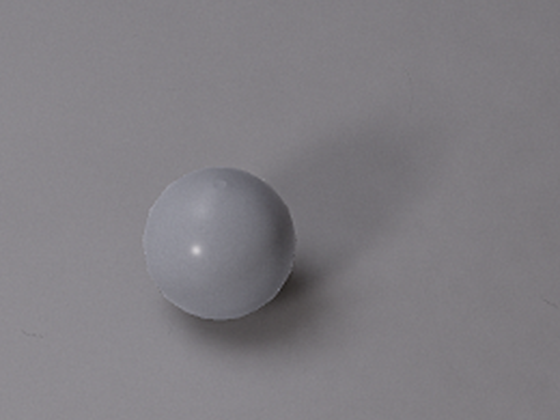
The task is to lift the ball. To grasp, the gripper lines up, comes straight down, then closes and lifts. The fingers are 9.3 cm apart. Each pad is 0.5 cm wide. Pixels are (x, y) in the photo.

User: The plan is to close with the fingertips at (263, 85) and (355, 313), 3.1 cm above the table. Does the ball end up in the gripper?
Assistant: No
